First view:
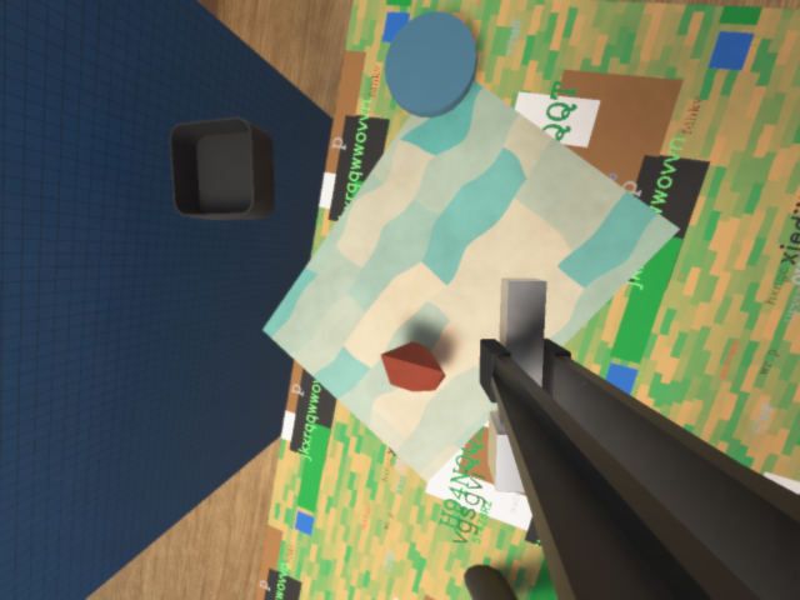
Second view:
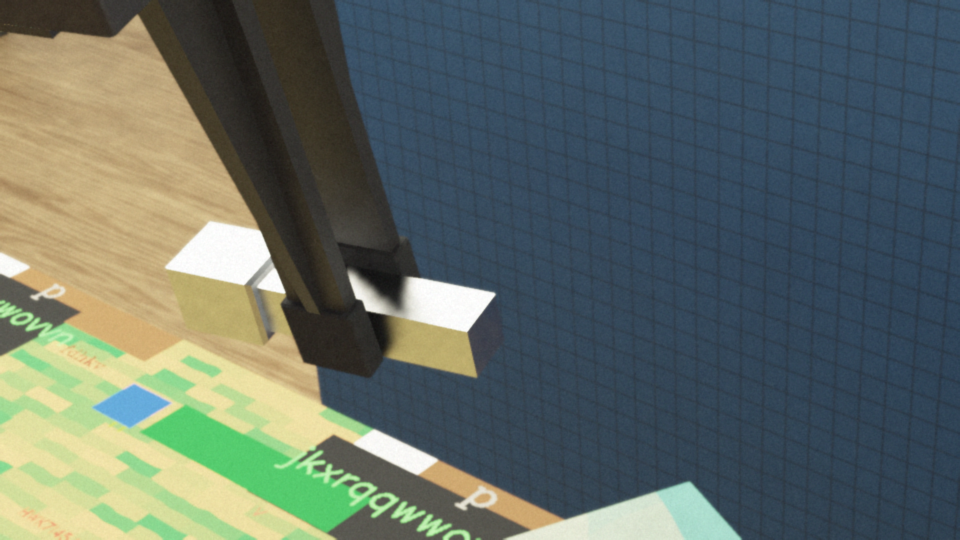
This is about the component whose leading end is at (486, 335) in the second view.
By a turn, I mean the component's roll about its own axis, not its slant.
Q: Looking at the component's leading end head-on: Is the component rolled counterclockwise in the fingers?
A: No
